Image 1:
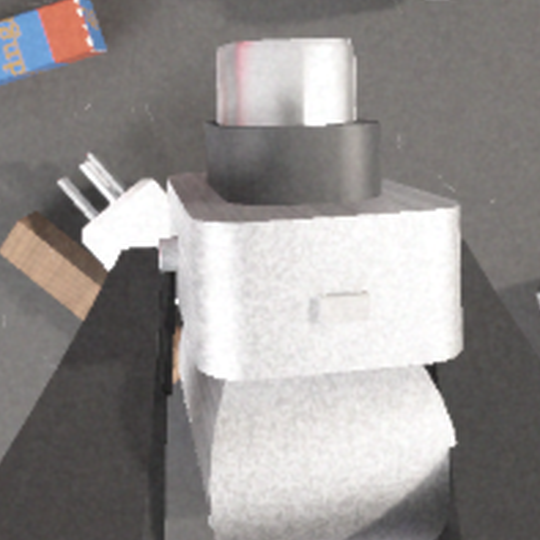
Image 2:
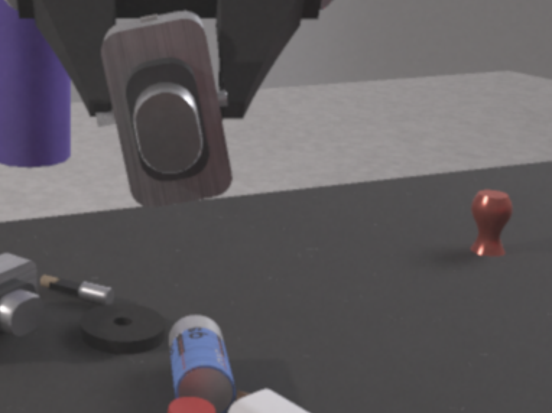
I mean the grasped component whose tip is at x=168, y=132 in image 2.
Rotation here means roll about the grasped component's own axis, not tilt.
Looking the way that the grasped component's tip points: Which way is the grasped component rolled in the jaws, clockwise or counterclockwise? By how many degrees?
12° clockwise
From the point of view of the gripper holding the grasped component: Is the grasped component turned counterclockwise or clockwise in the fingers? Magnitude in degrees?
12° clockwise
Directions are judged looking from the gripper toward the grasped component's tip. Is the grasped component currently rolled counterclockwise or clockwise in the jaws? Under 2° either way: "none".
Clockwise
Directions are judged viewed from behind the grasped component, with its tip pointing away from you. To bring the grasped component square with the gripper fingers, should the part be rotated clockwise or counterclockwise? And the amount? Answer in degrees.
12° counterclockwise
